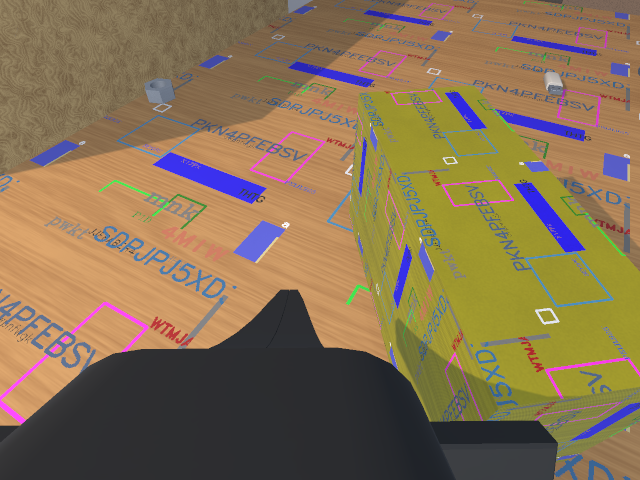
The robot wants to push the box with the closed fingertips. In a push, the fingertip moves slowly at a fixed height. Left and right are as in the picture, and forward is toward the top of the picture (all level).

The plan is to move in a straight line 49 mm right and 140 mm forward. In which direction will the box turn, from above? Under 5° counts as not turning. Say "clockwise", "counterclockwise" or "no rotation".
clockwise

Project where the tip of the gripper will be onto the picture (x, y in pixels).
(381, 113)
